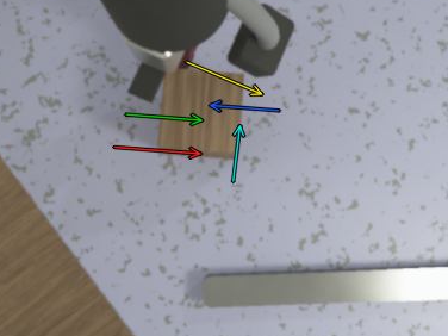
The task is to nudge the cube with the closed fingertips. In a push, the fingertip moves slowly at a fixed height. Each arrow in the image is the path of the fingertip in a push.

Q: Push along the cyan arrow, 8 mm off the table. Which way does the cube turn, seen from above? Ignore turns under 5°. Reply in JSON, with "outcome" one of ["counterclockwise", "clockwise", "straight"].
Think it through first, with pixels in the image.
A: The push goes from [233, 181] to [240, 126].
In the image, it goes mostly up.
The center of mass is at [203, 117]. Projected to the push's height, it's at [204, 121].
The push's line passes right of the center of mass.
Pushing up, right of the center of mass, turns it counterclockwise.
Answer: {"outcome": "counterclockwise"}
